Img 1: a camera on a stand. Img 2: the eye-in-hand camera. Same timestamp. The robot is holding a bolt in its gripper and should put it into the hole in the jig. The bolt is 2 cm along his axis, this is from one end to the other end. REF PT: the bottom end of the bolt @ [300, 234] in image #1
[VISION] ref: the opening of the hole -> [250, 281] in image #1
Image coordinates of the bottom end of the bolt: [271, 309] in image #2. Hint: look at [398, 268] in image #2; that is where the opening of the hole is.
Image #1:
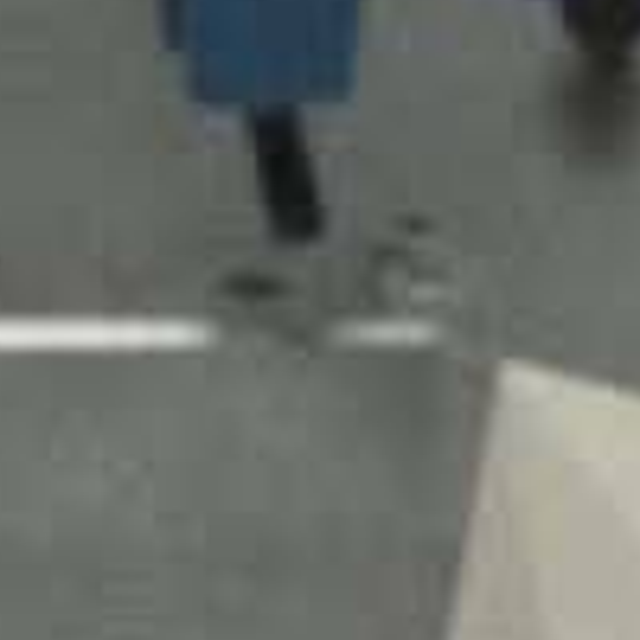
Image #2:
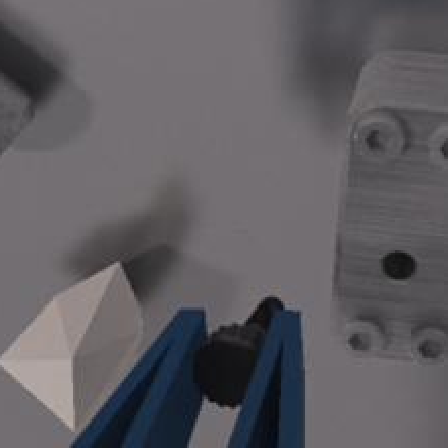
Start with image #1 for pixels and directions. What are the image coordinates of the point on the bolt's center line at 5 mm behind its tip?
[285, 169]
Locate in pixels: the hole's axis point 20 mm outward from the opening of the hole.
[258, 15]
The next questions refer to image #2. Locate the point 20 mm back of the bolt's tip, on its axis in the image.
[229, 372]
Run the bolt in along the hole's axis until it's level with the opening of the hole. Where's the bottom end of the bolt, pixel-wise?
[284, 269]
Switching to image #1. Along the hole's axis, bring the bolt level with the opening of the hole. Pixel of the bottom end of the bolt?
[296, 364]
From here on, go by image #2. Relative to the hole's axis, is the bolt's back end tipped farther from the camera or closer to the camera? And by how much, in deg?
Closer, 13°
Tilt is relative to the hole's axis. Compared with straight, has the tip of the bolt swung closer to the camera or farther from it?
farther
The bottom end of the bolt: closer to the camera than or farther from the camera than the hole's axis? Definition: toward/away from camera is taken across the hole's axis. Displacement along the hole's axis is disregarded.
Farther
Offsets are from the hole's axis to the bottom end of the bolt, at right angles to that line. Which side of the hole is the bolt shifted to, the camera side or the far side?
The far side, 4.7 mm.
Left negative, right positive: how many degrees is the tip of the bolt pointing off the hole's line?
7°
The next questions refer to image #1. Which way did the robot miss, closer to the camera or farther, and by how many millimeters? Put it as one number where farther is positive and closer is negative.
-16.5 mm
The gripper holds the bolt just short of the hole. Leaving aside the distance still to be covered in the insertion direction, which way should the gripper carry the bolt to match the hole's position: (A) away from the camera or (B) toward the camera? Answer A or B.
A
